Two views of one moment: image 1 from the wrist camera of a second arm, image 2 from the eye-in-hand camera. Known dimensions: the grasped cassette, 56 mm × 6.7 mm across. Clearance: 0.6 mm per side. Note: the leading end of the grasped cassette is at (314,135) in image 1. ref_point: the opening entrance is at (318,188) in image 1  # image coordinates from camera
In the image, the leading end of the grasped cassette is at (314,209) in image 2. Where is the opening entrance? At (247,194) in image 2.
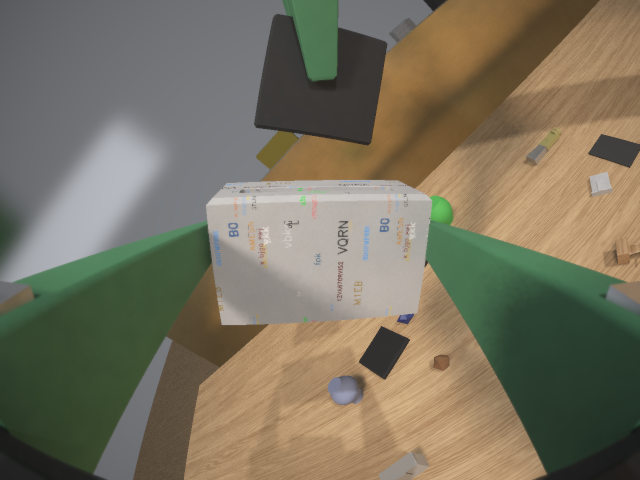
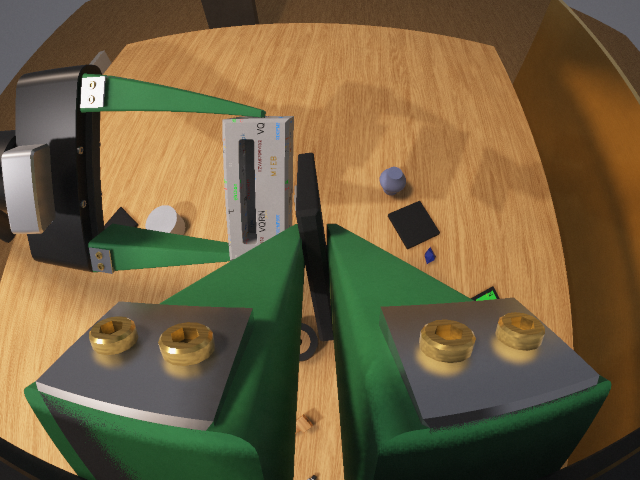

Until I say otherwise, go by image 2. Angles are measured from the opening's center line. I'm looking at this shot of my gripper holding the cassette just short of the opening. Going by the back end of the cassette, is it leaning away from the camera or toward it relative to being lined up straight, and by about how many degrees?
Away from the camera, 8°

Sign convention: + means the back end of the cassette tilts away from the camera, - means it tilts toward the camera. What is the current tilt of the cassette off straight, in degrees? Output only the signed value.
+8

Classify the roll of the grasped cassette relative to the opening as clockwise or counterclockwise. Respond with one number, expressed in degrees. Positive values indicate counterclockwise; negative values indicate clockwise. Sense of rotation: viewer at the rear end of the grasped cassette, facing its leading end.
9

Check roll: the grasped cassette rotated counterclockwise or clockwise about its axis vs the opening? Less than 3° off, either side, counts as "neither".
Counterclockwise

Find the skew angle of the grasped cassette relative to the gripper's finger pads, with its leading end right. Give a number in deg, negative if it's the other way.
-2

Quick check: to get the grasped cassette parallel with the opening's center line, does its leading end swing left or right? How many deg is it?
Right, 4°

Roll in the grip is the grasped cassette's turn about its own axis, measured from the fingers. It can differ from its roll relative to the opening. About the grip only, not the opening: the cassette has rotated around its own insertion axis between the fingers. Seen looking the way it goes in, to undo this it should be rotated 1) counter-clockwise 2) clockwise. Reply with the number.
2

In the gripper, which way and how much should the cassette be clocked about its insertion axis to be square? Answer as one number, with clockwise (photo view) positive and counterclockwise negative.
7°
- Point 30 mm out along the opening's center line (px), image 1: (318,106)
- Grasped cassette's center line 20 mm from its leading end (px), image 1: (320,94)
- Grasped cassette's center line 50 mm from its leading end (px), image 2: (319,280)
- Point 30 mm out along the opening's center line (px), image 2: (235,213)
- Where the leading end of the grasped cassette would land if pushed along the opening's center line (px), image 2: (313,198)
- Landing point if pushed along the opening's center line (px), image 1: (313,175)

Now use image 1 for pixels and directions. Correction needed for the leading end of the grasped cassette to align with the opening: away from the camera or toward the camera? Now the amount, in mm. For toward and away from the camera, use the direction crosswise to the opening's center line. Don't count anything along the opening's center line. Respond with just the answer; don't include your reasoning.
Toward, 34 mm

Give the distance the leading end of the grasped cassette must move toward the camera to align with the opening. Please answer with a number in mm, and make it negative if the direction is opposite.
34

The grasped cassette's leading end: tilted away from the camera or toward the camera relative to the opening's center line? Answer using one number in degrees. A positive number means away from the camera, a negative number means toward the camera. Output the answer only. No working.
-2
